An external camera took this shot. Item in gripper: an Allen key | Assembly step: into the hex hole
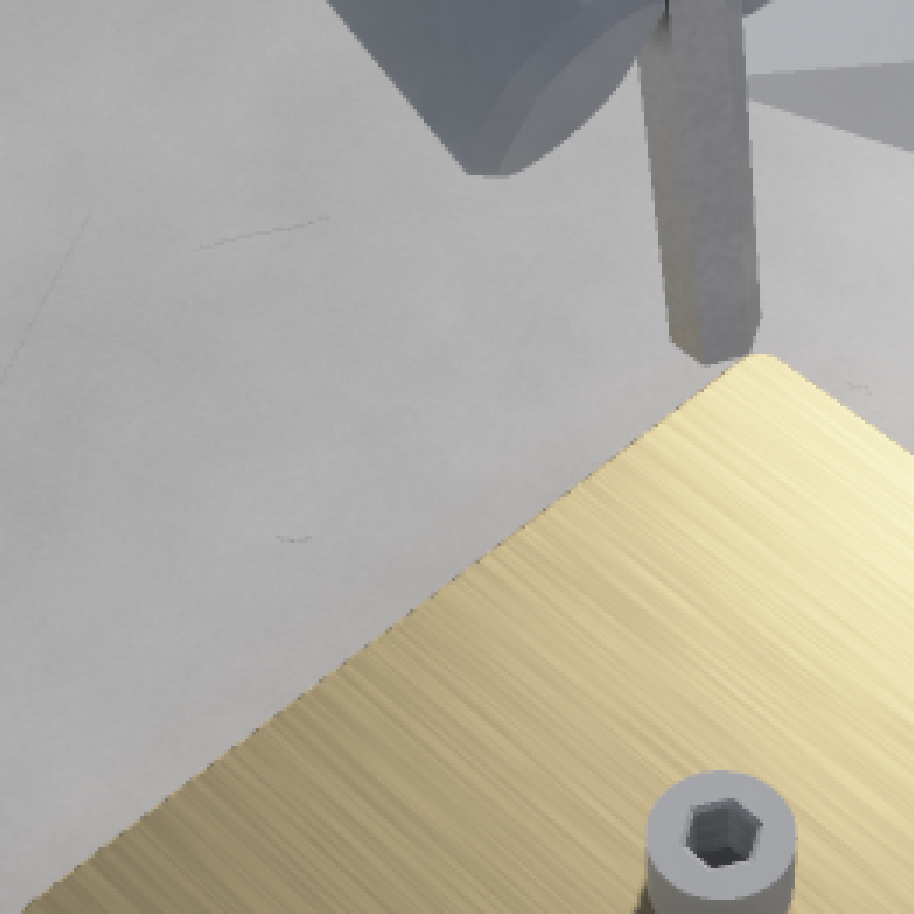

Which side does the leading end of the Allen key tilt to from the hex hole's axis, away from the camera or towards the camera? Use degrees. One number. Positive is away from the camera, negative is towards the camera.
5.1
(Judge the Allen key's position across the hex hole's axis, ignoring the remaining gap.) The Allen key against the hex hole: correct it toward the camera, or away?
toward the camera
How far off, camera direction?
1 mm too far from the camera.
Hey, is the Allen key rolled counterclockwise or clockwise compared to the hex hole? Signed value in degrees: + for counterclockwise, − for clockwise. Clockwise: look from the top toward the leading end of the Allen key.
0.0
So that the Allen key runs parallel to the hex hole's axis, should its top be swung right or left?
Right
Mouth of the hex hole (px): (721, 834)
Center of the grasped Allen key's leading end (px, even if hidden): (716, 333)
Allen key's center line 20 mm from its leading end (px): (699, 141)
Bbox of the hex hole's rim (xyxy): [685, 804, 757, 865]
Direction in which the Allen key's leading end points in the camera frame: [0.06, 0.46, 0.88]
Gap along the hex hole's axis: 68 mm
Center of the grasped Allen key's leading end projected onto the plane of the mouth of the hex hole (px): (711, 823)
